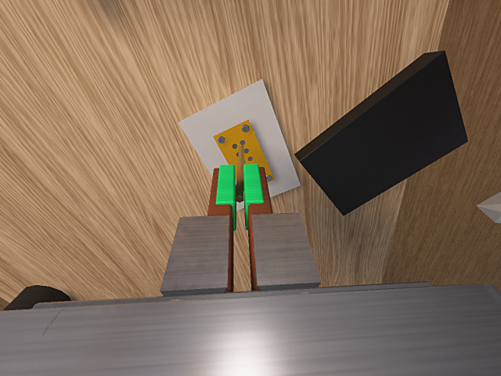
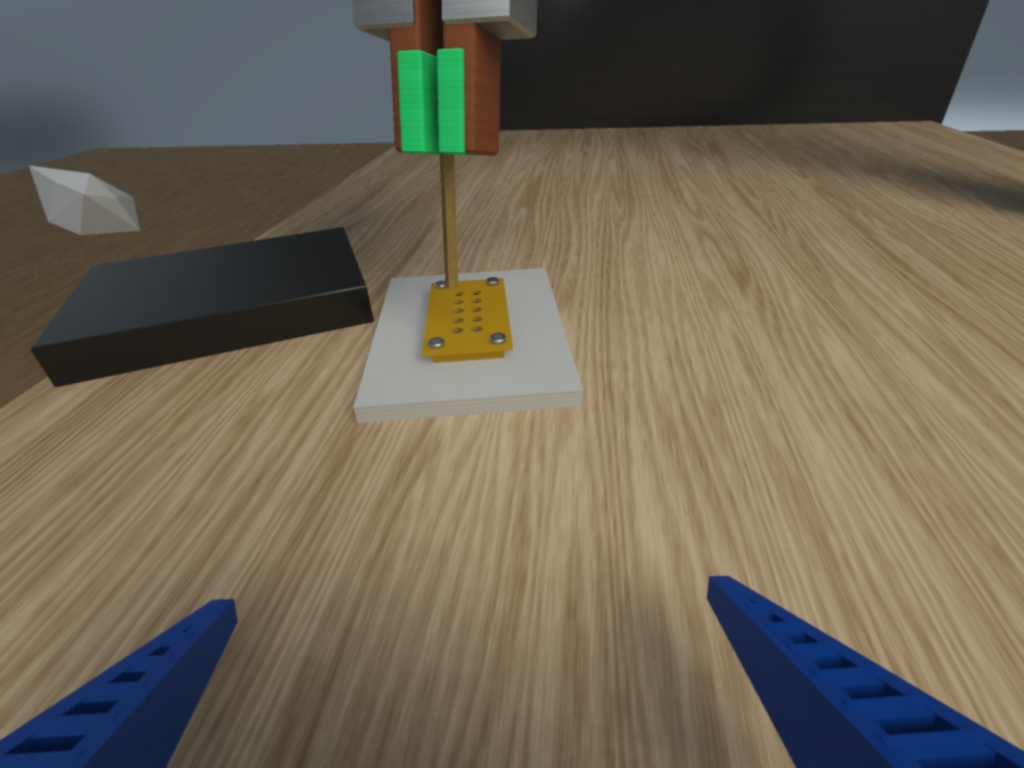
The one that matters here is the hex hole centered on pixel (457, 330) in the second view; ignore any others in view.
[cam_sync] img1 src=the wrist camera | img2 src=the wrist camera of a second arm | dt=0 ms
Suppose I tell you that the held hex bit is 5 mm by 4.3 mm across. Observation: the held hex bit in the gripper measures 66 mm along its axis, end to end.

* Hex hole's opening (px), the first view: [242, 142]
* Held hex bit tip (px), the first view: [241, 147]
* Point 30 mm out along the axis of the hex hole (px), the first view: [243, 154]
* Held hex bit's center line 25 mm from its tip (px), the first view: [240, 161]
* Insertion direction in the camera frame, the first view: [-0.05, -0.50, 0.87]
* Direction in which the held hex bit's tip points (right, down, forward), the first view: [-0.02, -0.58, 0.81]
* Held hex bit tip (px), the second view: [451, 287]
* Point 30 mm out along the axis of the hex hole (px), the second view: [449, 260]
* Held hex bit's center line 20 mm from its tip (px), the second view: [449, 235]
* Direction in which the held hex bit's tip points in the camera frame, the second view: [-0.02, 0.86, 0.51]
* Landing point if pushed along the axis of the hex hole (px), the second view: [457, 333]
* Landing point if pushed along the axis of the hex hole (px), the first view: [241, 140]

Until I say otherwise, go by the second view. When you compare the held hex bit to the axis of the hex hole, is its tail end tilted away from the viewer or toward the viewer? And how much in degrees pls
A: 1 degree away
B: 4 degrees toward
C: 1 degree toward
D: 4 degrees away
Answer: D

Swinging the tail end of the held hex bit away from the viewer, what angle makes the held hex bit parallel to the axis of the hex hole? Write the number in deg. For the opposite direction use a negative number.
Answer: -4

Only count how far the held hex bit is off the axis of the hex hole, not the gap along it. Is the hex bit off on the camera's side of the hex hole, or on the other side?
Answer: the camera's side

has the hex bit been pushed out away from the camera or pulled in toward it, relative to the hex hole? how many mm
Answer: pulled in toward the camera, 3 mm

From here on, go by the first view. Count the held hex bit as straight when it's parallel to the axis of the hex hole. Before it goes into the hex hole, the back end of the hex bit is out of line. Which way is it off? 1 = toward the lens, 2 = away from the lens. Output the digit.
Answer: 2
